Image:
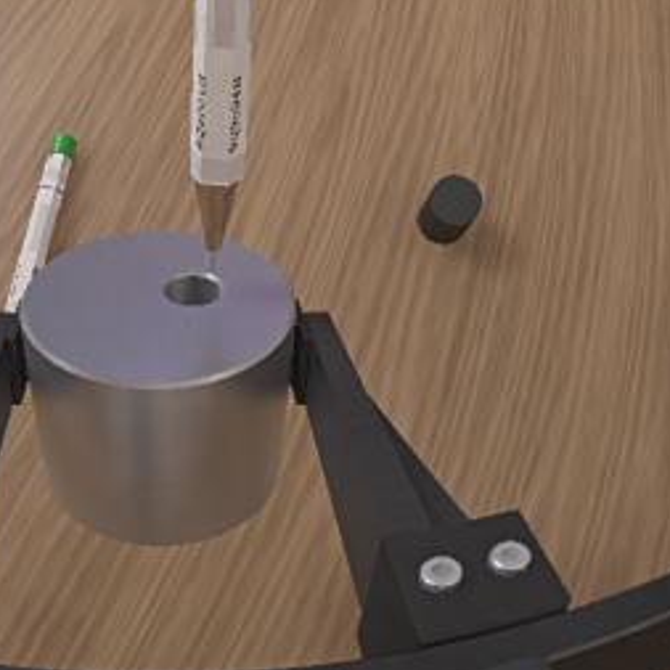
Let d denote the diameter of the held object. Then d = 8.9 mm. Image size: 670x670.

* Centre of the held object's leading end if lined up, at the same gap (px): [192, 264]
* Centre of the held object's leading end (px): [211, 269]
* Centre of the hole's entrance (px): [193, 288]
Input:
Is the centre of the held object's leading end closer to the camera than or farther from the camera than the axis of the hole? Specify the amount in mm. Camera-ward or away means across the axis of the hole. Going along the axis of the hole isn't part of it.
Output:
Closer, 1.7 mm
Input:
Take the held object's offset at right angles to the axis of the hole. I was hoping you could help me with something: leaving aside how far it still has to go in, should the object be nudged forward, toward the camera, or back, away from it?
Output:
back
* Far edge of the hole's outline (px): [193, 273]
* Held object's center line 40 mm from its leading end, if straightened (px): [212, 55]
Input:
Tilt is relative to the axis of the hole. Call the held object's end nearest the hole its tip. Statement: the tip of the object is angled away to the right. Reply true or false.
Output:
false
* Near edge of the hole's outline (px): [192, 304]
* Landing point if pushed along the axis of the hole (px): [211, 293]
